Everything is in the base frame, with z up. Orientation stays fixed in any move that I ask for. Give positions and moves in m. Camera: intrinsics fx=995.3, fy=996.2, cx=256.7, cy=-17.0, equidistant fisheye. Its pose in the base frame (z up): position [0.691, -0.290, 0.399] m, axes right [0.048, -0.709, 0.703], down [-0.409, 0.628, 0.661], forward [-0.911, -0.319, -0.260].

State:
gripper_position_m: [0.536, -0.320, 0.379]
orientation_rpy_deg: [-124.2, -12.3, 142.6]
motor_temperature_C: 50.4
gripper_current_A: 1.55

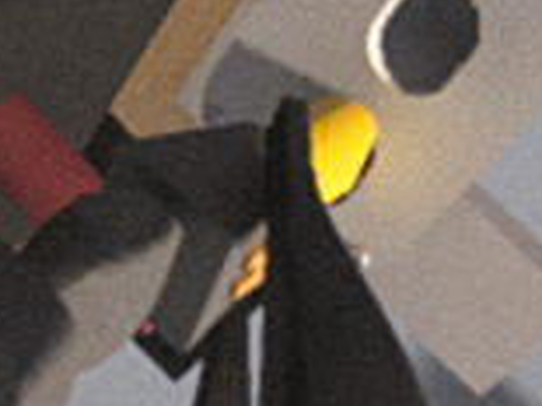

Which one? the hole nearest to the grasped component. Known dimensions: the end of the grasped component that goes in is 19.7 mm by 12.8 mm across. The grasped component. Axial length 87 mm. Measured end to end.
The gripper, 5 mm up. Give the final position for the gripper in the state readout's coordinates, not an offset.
[0.536, -0.320, 0.384]
